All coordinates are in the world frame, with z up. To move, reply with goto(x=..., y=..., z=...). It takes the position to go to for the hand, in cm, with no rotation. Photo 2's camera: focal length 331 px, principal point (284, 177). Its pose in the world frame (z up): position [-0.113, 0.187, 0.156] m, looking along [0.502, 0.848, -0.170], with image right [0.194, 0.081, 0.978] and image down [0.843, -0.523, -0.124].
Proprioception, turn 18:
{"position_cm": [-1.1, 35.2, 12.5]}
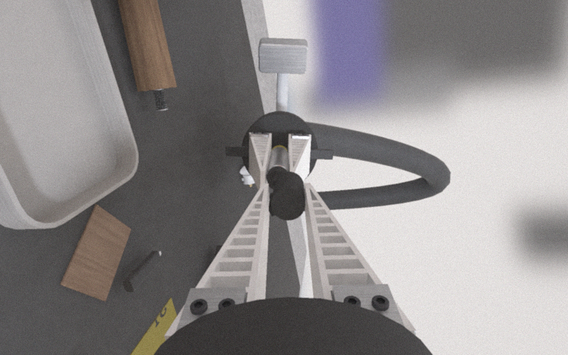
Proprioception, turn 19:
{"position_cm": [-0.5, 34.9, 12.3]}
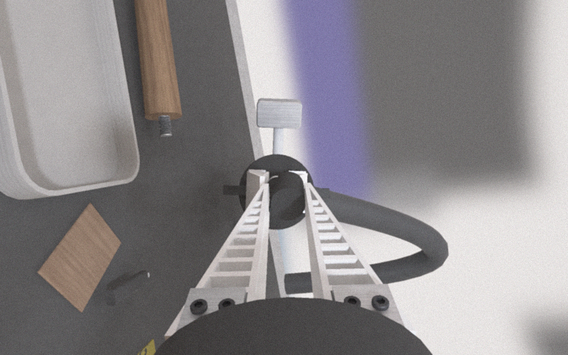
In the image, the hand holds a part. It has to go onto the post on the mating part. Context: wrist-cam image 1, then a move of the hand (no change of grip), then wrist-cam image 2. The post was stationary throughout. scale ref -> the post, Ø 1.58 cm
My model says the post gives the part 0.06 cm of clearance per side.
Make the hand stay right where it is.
goto(x=-0.5, y=34.9, z=12.3)
